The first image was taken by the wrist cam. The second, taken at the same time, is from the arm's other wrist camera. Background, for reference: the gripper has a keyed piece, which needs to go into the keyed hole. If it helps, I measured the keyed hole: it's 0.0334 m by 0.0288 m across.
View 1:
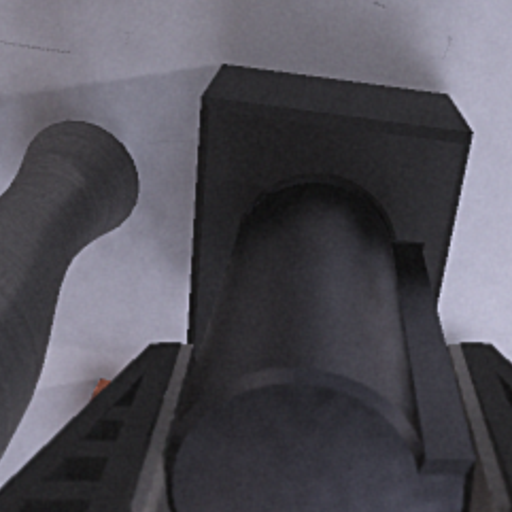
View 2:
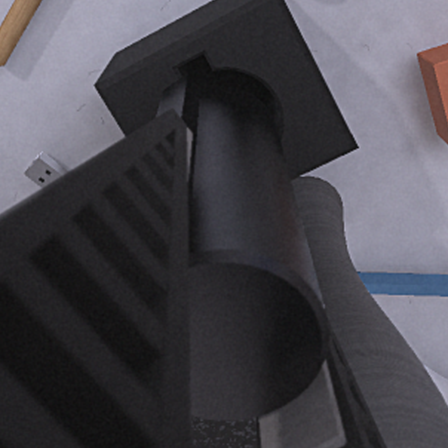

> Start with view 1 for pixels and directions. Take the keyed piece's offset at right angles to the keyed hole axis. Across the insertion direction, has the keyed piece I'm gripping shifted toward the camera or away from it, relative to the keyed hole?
It has shifted toward the camera.

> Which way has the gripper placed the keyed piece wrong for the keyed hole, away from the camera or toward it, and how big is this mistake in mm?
Toward the camera, 1.7 mm.
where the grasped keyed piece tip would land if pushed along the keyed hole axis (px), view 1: (314, 245)
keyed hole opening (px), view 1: (315, 254)
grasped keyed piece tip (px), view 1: (313, 260)
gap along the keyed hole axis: 8.0 mm

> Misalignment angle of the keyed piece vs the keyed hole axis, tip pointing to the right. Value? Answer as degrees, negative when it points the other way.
1

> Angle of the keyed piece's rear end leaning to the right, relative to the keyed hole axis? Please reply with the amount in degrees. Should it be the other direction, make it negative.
-1
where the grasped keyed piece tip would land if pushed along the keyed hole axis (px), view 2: (220, 128)

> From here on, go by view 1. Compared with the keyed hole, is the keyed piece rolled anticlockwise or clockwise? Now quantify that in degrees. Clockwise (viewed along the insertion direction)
anticlockwise, 7°

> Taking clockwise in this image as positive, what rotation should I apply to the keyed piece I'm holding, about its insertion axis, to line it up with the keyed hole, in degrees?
+7°
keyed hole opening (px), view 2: (225, 124)
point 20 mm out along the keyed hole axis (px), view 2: (227, 153)
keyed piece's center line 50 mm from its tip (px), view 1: (303, 388)
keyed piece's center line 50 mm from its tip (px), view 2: (223, 248)
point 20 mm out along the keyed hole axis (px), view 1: (314, 294)
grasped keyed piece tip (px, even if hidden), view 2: (220, 139)
